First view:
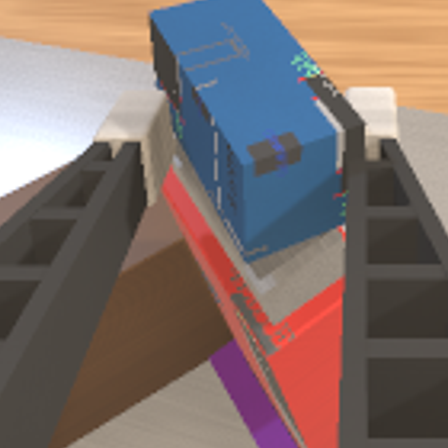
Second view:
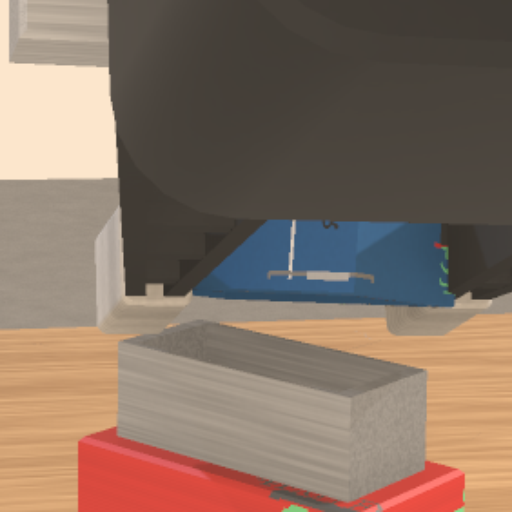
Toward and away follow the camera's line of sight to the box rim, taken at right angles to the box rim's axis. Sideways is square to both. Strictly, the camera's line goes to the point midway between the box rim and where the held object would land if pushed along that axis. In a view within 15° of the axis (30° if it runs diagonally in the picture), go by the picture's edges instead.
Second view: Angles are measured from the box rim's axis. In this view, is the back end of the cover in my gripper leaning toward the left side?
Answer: No
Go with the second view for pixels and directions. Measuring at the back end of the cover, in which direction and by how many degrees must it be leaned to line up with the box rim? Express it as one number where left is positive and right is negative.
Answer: +3°
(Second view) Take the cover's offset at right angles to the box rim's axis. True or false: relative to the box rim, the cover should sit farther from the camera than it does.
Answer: False
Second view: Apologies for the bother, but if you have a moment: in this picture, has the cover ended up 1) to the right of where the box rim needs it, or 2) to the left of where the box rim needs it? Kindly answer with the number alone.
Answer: 1
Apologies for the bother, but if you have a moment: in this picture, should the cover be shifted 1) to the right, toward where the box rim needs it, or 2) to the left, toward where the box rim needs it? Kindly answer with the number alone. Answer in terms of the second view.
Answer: 2
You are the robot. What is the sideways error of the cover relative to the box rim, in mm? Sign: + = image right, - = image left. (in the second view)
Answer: +1.7 mm
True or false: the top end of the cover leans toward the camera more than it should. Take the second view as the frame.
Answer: False
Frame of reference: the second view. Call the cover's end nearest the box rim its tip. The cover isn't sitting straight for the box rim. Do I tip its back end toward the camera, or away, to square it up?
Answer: Toward
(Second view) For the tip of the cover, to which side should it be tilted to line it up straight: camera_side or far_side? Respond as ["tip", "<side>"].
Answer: ["tip", "far_side"]
